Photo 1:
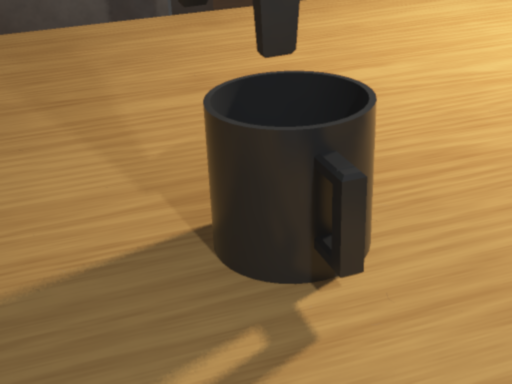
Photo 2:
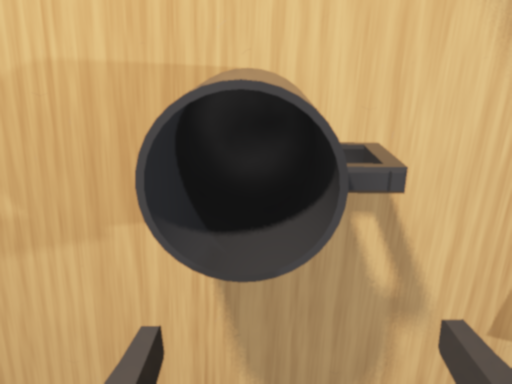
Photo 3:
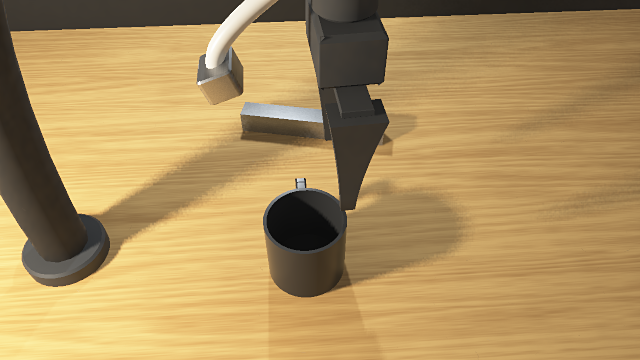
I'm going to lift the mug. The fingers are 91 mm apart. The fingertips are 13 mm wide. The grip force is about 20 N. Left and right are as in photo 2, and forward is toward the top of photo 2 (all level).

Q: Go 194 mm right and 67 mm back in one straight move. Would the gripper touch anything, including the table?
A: No.
